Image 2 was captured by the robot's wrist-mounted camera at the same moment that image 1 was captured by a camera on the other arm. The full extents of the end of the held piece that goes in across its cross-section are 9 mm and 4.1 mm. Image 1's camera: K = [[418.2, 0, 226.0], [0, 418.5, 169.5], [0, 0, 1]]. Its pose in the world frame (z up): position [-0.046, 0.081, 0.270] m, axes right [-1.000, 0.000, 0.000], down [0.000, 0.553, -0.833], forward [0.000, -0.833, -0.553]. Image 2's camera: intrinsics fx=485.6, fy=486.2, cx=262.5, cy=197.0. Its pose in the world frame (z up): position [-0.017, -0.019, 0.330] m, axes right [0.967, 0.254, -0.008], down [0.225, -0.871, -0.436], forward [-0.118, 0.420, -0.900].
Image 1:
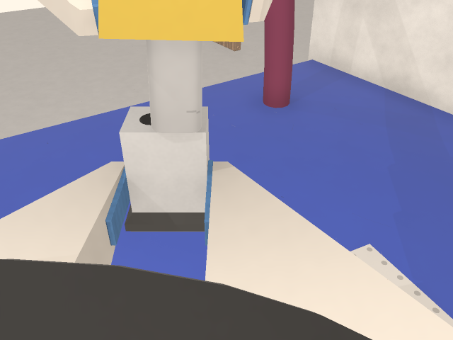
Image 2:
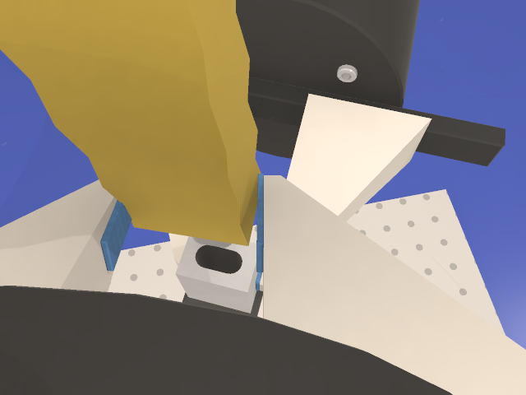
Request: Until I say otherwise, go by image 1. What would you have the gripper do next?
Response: Tilt the held piece's back end 3° to the left, pivoting on its tip. Turn it 4° clockwise, as seen from its back end. Move the held piece 0.18 cm to the left and 0.46 cm further from the camera. Then guide it straight in.
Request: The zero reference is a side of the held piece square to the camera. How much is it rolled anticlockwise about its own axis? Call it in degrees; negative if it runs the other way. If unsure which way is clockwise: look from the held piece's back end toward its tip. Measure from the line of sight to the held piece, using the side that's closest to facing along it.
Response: -3
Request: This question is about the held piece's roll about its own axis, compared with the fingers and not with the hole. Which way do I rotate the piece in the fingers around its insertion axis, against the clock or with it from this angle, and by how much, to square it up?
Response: Against the clock, 11°
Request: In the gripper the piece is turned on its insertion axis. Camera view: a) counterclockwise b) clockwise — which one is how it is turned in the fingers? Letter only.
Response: b
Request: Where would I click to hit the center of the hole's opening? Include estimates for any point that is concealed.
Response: (166, 118)
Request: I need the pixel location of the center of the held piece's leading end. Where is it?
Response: (176, 128)
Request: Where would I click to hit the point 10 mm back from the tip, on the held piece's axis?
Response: (175, 74)
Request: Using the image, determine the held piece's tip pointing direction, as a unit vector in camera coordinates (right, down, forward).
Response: [-0.04, 0.84, 0.54]
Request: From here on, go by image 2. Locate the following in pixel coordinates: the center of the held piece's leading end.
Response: (213, 237)
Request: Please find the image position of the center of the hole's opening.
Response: (218, 259)
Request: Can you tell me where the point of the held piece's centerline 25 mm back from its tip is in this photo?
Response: (191, 183)
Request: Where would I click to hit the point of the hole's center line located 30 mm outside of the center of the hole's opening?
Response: (201, 194)
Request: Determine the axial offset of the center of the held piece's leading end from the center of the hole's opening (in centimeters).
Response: 0.03
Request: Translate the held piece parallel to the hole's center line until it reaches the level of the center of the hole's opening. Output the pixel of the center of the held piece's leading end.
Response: (213, 237)
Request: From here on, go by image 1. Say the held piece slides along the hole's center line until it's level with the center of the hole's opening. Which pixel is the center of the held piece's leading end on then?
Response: (176, 129)
